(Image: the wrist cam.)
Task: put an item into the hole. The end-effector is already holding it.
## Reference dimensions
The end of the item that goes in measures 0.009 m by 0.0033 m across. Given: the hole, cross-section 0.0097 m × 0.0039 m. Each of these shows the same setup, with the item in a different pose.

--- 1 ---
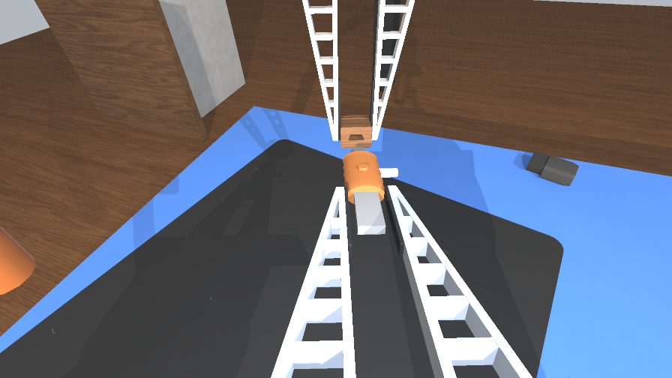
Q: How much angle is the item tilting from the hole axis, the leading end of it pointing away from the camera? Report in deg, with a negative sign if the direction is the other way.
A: 0
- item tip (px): (358, 149)
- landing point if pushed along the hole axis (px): (356, 137)
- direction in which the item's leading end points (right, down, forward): [-0.01, -0.50, 0.87]

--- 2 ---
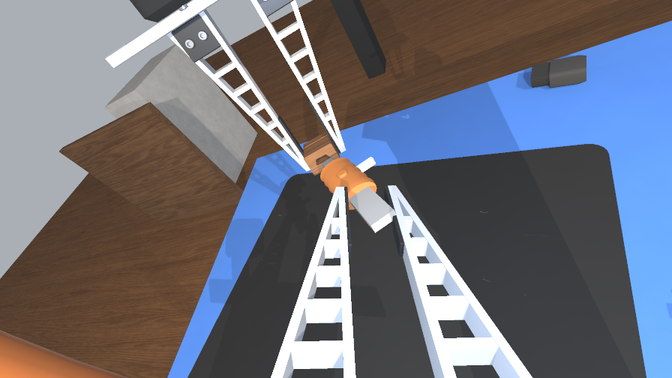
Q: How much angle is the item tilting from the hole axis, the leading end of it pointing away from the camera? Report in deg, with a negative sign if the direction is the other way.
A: 3
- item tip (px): (327, 162)
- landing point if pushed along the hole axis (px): (326, 154)
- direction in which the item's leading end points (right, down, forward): [-0.30, -0.36, 0.88]

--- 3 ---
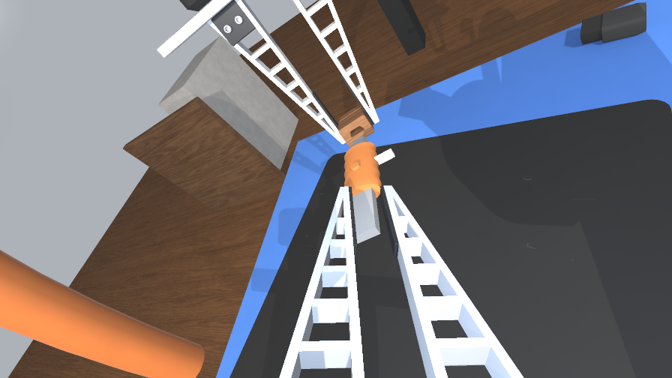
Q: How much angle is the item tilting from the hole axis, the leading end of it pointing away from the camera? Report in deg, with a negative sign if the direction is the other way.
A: -6
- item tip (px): (359, 140)
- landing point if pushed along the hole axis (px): (356, 126)
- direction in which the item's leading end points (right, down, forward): [0.02, -0.59, 0.80]
